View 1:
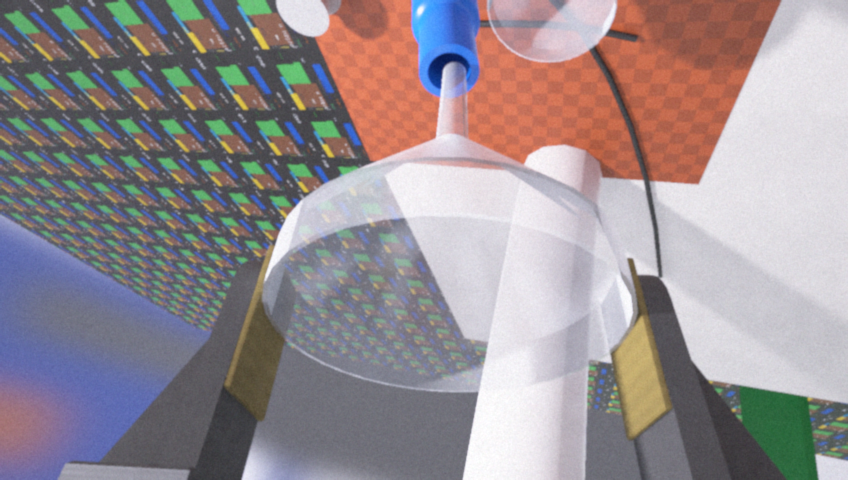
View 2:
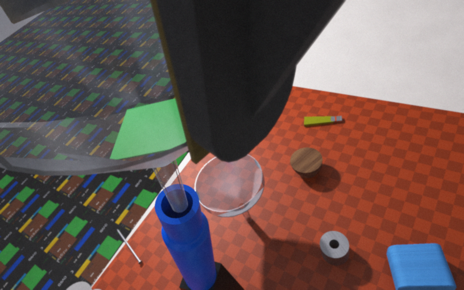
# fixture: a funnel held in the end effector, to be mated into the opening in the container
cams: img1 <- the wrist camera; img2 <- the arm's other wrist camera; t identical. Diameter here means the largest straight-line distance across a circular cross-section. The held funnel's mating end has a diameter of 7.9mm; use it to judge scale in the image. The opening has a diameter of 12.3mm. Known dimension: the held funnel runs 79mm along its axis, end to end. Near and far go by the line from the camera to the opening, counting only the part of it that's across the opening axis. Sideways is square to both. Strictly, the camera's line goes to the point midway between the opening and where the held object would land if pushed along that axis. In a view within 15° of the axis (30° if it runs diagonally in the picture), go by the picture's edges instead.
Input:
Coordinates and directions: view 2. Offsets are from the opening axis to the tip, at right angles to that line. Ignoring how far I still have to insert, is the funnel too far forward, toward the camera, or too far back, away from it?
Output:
It's too far forward.
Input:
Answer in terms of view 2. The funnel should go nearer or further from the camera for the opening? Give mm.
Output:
Further, 1.3 mm.
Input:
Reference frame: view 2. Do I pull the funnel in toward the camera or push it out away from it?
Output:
Push it out away from the camera, 1.3 mm.
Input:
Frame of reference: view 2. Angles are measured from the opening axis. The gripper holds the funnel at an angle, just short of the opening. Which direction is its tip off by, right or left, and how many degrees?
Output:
Right, 2 degrees
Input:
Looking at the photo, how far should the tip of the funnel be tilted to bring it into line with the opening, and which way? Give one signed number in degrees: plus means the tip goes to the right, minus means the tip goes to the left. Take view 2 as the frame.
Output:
-2°
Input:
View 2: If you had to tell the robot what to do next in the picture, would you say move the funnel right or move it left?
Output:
I'd say move it left.
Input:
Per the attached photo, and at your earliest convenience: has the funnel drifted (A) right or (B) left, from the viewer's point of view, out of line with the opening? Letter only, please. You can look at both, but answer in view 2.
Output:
A
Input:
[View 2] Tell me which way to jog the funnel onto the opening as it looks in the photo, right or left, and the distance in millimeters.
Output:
Left, 0.8 millimeters
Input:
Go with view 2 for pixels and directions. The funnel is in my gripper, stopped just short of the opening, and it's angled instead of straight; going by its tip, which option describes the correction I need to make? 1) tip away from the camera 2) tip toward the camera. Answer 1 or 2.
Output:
1
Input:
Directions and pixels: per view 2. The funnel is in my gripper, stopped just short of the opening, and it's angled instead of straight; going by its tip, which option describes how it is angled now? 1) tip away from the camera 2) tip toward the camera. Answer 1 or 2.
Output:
2
